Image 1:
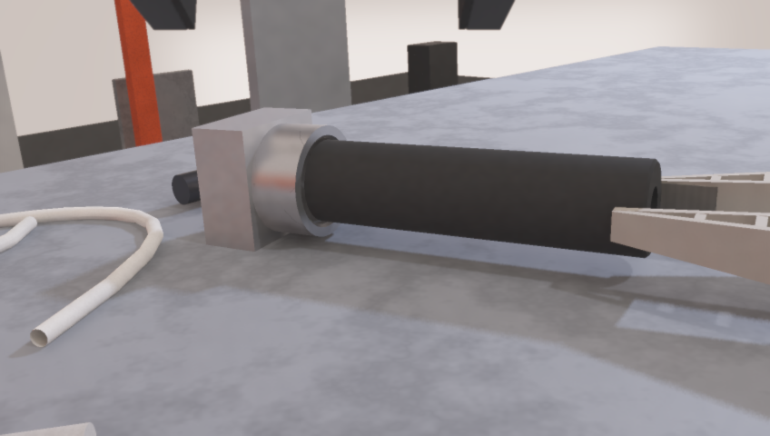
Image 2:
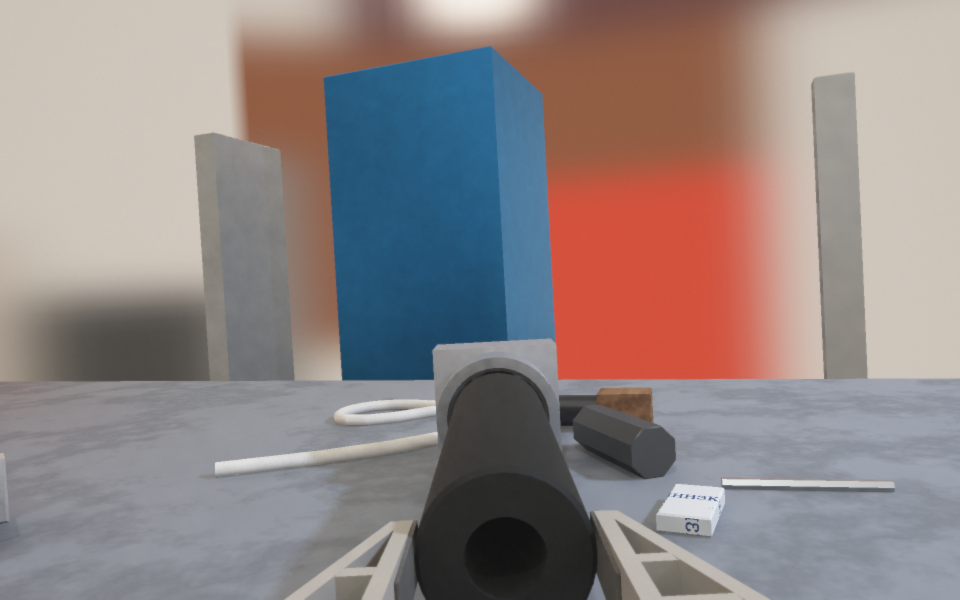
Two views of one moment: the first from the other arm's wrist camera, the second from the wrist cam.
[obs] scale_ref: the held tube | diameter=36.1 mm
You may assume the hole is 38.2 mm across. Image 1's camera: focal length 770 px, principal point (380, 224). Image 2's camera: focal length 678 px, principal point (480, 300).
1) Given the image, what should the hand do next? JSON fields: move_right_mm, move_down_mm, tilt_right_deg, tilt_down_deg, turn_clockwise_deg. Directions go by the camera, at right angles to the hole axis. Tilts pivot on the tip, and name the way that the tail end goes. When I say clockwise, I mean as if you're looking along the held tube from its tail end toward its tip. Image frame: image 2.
{"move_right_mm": 0.0, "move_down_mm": 0.4, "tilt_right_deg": 0, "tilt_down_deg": 0, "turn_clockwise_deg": 0}
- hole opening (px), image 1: (326, 181)
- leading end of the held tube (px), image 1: (326, 180)
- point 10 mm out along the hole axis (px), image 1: (346, 183)
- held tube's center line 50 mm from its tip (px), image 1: (430, 189)
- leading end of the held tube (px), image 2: (498, 418)
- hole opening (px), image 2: (498, 419)
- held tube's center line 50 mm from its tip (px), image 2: (499, 448)
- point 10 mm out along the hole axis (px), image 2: (498, 424)
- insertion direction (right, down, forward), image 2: [0.02, -0.02, 1.00]
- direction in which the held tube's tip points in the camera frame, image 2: [0.02, -0.02, 1.00]
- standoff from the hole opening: 0.2 mm
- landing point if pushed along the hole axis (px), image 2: (498, 418)
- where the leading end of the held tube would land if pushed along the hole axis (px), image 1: (326, 180)
